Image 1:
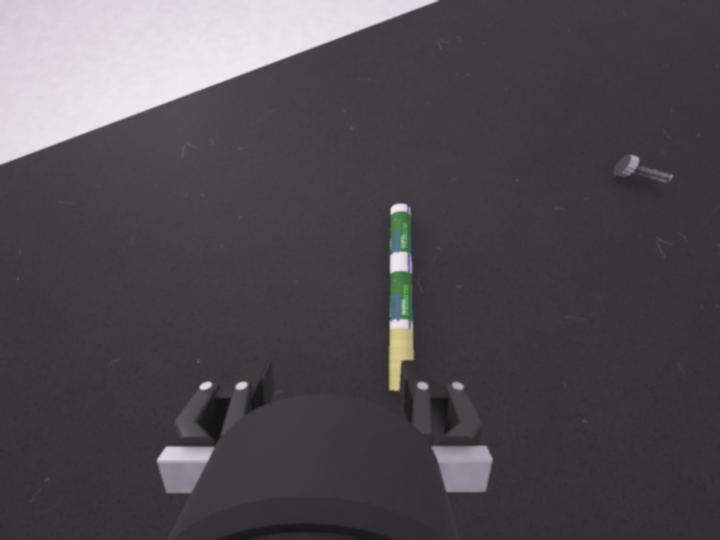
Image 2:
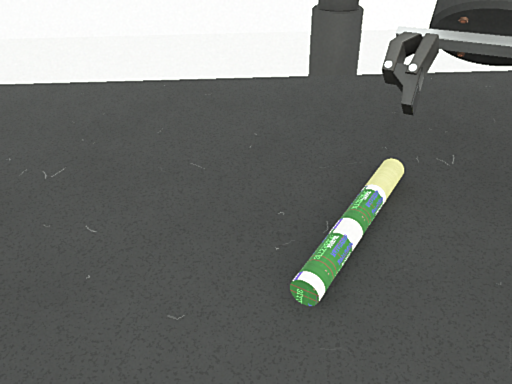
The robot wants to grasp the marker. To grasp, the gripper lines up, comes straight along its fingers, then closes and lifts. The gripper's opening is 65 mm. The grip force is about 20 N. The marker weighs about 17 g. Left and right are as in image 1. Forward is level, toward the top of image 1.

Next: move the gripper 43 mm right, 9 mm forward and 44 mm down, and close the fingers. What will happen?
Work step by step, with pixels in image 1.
Open fingertips: (356, 362) and (453, 362)
Their height above the table: 13 mm
Way in: clear.
The fingers overlap it by 13 mm from their tips.
Width at the pads: 15 mm
Once gripped, the pads press on it head-on.
Weight: about 17 g
Center of mass: (401, 289)
The pads can hold that.
Answer: It's held firmly, and lifts cleanly.
